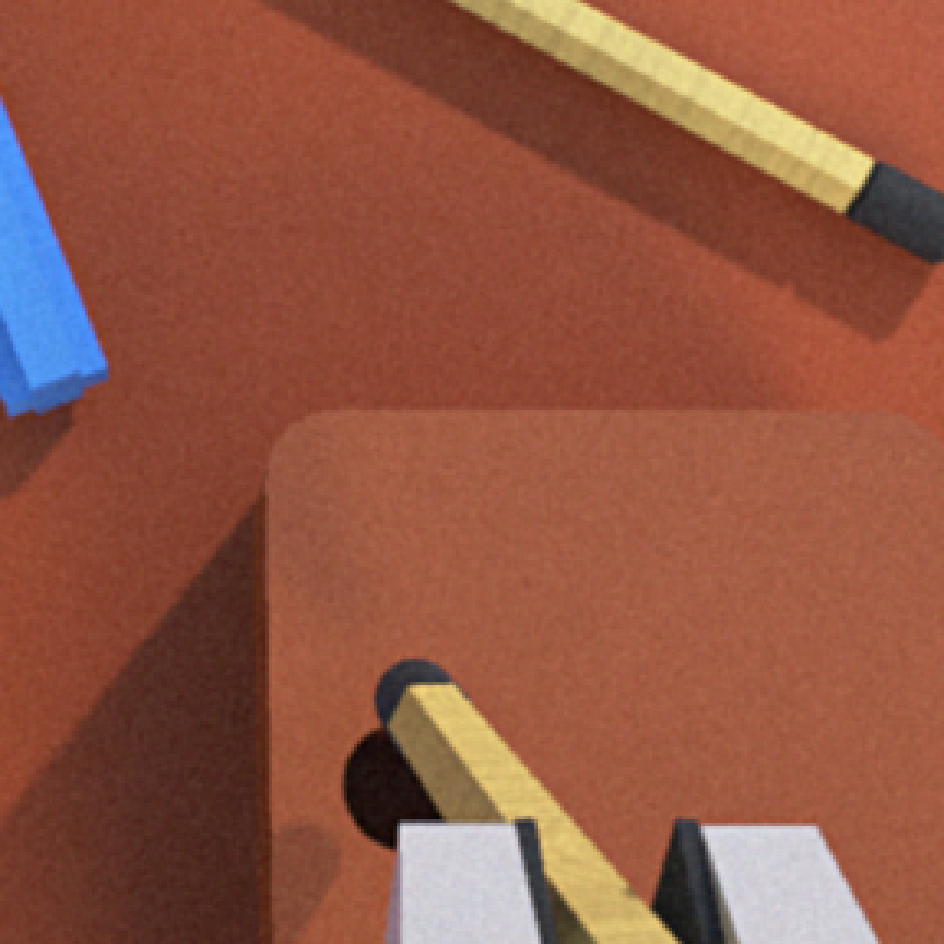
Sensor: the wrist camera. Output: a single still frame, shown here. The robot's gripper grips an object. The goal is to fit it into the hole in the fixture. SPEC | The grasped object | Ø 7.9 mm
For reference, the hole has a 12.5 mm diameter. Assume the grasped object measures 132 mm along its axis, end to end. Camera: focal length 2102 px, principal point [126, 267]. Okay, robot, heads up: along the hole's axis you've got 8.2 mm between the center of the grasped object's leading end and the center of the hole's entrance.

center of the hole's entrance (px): [405, 786]
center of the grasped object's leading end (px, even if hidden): [414, 698]
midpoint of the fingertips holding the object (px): [585, 896]
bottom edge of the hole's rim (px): [407, 852]
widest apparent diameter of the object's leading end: 62 px
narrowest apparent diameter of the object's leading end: 61 px
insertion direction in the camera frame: [0.01, 0.29, 0.96]
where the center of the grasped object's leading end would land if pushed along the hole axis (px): [404, 705]
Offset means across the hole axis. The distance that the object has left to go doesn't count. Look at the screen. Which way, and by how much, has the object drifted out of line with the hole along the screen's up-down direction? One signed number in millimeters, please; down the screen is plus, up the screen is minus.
-8 mm
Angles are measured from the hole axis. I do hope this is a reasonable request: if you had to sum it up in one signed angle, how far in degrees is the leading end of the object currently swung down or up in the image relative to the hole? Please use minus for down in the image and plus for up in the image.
+15°
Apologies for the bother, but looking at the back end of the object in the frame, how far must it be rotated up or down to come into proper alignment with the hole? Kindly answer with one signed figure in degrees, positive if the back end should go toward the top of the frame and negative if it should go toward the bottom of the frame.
+15°
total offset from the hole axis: 8 mm
